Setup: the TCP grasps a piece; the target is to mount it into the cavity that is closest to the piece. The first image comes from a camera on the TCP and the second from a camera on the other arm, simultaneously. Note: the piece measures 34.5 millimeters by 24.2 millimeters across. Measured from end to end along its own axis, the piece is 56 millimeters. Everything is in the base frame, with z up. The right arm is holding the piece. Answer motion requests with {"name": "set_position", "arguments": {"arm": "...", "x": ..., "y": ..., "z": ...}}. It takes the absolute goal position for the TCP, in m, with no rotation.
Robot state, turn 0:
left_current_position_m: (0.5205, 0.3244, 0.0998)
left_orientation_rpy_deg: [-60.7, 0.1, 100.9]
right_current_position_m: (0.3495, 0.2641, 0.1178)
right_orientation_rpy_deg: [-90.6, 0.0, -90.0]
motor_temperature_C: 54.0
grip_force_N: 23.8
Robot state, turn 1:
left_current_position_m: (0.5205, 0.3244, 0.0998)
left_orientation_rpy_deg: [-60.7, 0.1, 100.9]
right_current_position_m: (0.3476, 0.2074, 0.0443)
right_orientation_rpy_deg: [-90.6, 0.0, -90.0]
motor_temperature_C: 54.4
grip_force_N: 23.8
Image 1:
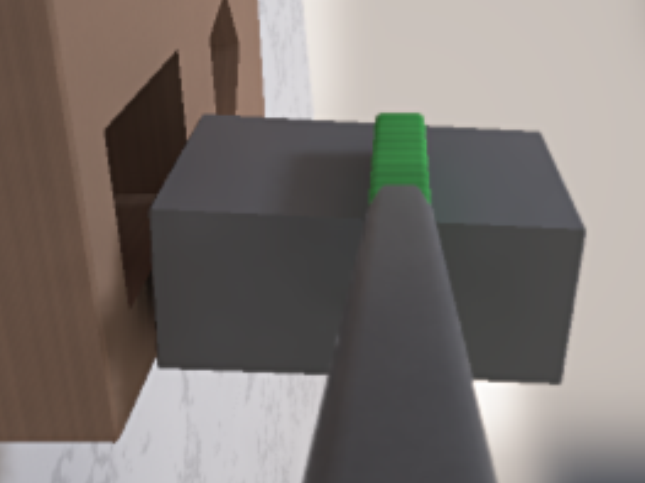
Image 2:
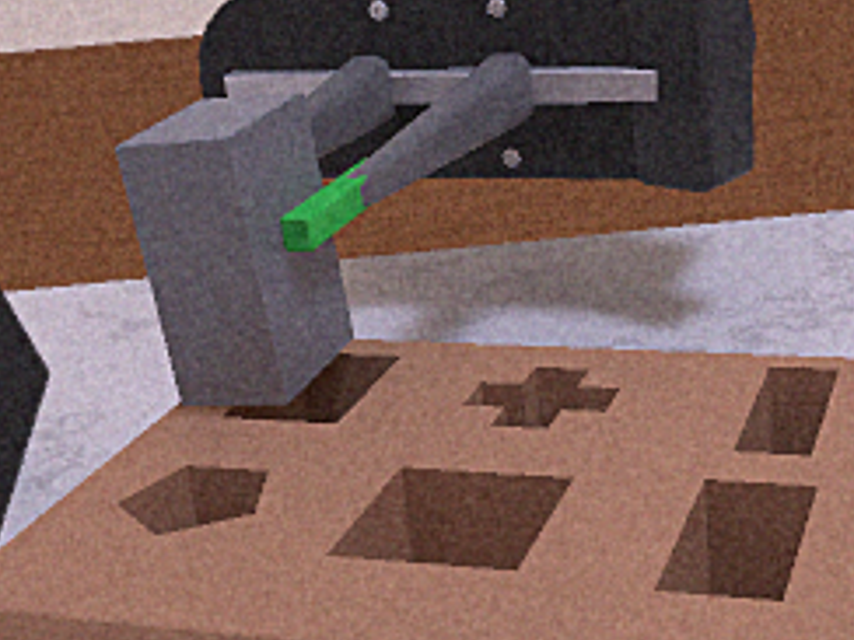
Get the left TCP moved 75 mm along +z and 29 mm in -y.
{"name": "set_position", "arguments": {"arm": "left", "x": 0.5205, "y": 0.2954, "z": 0.1748}}

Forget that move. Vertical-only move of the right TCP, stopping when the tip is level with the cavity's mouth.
{"name": "set_position", "arguments": {"arm": "right", "x": 0.3476, "y": 0.2074, "z": 0.0415}}

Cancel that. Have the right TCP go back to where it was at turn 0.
{"name": "set_position", "arguments": {"arm": "right", "x": 0.3495, "y": 0.2641, "z": 0.1178}}

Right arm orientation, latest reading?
[-90.6, 0.0, -90.0]
